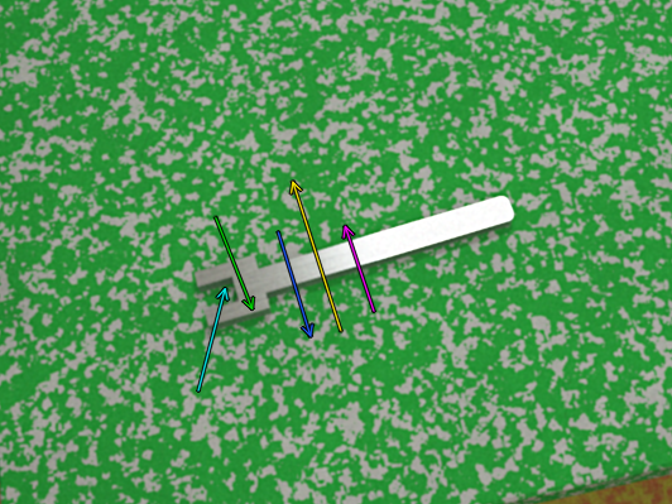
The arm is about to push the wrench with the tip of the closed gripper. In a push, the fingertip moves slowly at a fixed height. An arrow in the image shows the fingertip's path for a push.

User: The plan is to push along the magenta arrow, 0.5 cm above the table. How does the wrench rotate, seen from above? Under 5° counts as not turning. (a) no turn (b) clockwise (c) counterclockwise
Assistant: c

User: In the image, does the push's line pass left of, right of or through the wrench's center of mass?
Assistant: Right of it

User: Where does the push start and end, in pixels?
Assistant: From [373, 311] to [345, 226]
